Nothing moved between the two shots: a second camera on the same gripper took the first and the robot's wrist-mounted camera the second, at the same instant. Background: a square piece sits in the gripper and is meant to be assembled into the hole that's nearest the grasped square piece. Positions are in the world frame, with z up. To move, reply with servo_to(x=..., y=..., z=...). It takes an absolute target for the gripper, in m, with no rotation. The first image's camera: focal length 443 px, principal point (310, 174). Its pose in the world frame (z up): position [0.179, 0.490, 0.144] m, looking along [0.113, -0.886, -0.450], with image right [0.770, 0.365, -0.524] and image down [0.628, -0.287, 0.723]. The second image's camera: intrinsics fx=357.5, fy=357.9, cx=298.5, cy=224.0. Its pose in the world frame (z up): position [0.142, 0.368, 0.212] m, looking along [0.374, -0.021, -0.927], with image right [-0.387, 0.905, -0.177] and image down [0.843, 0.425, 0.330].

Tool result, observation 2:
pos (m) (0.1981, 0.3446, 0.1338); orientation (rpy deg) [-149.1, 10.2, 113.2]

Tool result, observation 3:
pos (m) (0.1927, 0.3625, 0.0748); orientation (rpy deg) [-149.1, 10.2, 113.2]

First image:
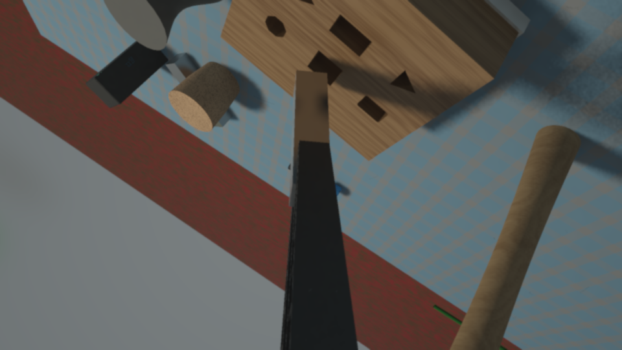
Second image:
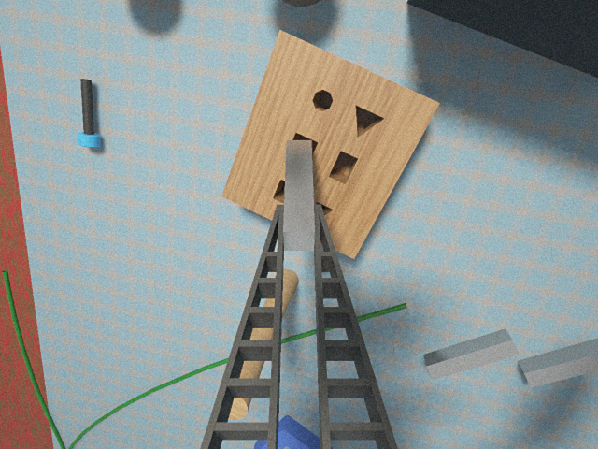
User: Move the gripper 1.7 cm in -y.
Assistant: servo_to(x=0.1927, y=0.3455, z=0.0748)
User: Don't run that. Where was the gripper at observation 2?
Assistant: (0.1981, 0.3446, 0.1338)
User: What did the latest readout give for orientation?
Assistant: [-149.1, 10.2, 113.2]
